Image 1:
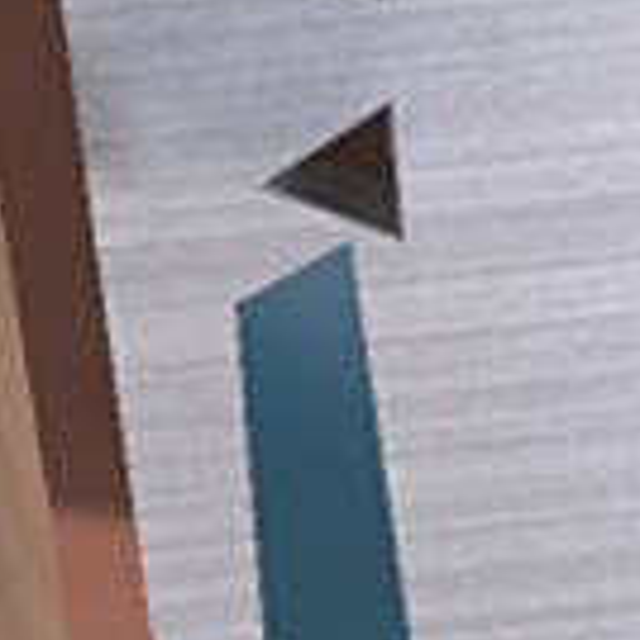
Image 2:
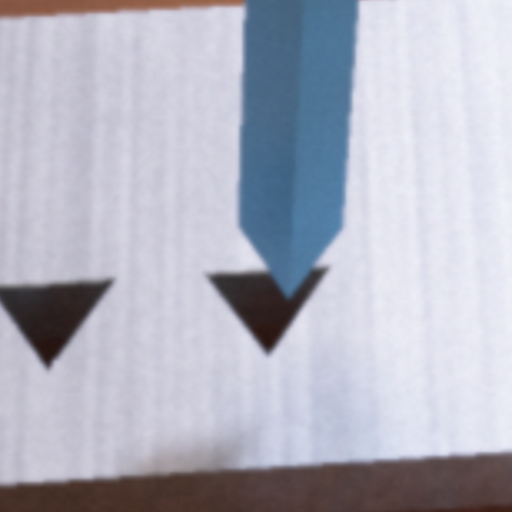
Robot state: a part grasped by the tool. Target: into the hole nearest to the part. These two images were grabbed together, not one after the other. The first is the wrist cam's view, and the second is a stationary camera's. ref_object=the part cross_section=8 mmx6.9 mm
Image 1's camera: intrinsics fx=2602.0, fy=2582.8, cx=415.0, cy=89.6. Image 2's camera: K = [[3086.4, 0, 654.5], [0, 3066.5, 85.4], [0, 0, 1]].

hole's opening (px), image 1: (351, 176)
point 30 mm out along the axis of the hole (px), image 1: (395, 457)
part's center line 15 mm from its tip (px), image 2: (296, 120)
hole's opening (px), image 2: (267, 298)
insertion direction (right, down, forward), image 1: [-0.10, -0.45, 0.89]
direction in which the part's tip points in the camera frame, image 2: [-0.12, 0.67, 0.74]
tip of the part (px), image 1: (313, 297)
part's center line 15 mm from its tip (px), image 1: (334, 465)
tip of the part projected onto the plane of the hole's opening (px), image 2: (298, 328)

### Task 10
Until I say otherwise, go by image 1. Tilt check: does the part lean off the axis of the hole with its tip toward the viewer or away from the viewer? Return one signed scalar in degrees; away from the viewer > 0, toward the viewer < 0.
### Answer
-6
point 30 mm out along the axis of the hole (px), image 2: (237, 43)
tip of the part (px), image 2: (289, 250)
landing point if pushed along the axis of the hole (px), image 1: (303, 214)

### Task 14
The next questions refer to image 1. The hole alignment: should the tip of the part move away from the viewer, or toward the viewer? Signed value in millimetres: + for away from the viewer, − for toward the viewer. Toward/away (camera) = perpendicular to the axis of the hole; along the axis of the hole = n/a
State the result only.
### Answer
-2

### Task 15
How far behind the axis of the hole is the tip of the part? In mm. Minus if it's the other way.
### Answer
2
